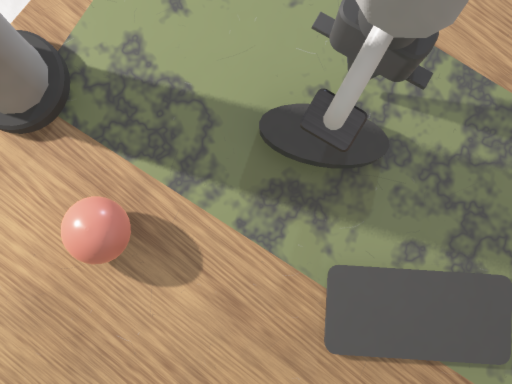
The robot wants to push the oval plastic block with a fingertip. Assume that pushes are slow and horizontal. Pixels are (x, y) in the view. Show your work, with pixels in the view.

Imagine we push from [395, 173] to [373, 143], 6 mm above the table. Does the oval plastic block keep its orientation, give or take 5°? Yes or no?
Center of mass: [322, 136]
Looking along the push, its line passes 34 mm right of the center of mass.
Pushing on the right turns it counterclockwise.
Answer: No
